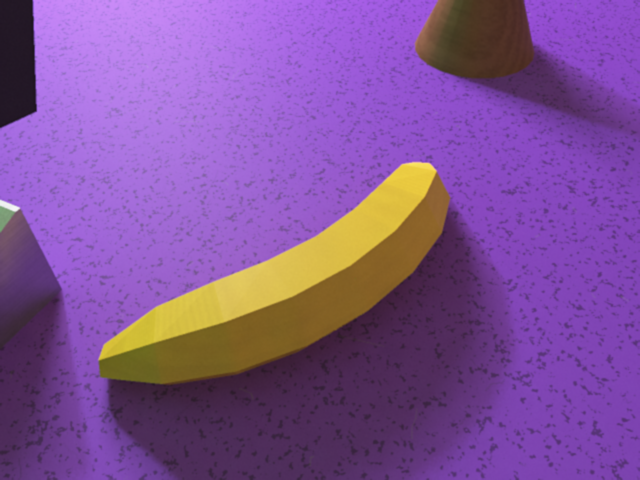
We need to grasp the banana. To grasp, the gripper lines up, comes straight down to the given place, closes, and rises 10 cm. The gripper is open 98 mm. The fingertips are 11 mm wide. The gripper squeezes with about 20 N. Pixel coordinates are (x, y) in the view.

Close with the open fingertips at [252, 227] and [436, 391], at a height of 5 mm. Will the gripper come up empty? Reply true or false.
false
